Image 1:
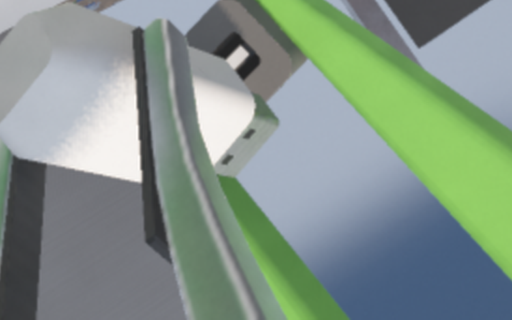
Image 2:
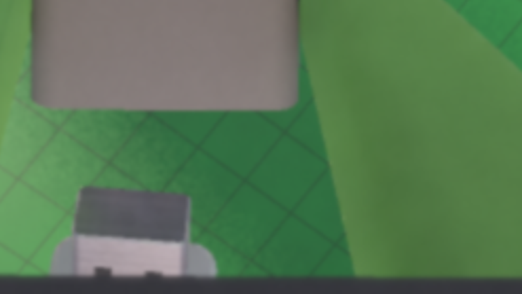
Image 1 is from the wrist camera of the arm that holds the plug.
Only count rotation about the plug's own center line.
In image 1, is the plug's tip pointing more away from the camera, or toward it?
Away
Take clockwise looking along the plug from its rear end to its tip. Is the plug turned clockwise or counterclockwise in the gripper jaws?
Counterclockwise
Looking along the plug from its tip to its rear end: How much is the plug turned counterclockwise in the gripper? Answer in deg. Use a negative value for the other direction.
-13
